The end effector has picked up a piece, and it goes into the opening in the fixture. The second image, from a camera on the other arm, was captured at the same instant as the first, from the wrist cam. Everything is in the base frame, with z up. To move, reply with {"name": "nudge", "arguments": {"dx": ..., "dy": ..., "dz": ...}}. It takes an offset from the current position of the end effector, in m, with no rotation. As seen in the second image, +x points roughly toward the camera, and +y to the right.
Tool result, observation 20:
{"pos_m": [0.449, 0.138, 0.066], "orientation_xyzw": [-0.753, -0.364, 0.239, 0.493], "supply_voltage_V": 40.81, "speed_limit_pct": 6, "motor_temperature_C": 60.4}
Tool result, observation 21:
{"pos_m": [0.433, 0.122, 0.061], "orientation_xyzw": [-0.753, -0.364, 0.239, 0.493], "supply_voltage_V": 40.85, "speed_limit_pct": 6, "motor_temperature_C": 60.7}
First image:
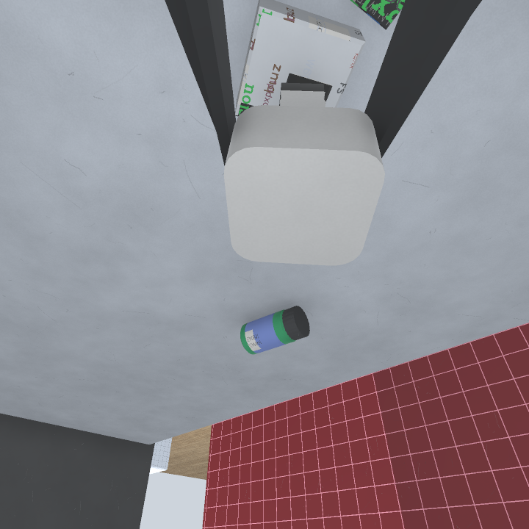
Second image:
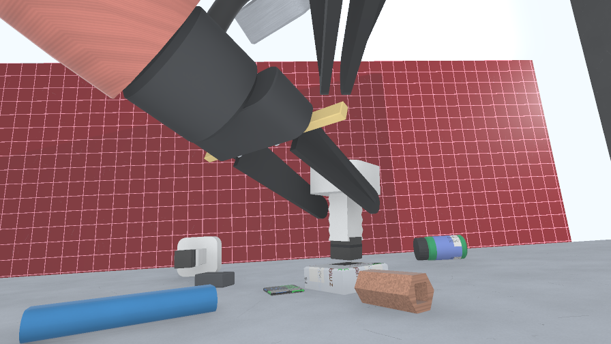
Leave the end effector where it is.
{"name": "nudge", "arguments": {"dx": 0.000, "dy": 0.000, "dz": 0.000}}
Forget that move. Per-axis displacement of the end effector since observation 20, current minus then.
[-0.016, -0.016, -0.005]
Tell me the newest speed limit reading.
6%
